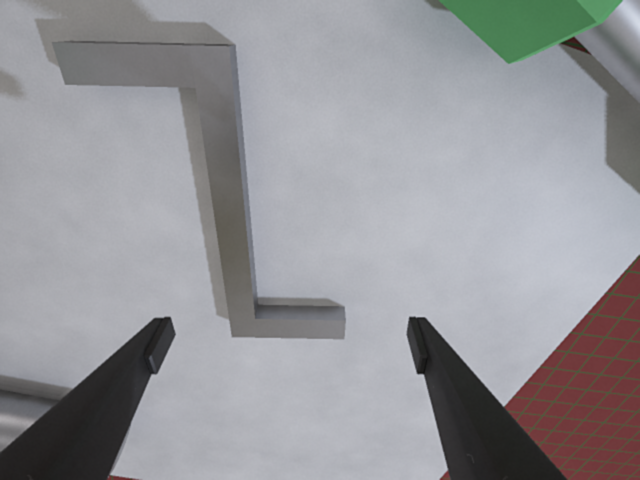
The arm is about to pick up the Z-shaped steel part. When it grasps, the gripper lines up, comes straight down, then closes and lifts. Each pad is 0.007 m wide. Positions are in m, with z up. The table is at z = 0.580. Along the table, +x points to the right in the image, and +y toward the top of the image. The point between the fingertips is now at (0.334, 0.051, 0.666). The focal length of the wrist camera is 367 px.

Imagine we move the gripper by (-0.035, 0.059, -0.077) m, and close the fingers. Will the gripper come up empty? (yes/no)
yes

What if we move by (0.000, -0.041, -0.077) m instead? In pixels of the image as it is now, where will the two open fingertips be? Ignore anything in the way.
(239, 277) and (369, 277)

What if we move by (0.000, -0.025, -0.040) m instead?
(218, 300) and (381, 300)

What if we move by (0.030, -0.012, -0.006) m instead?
(280, 339) and (491, 339)

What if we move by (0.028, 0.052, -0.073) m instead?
(282, 95) and (458, 94)

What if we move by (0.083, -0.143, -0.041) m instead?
(387, 453) and (504, 453)

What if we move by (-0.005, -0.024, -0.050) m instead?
(212, 285) and (366, 284)

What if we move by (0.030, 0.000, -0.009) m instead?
(277, 306) and (497, 305)
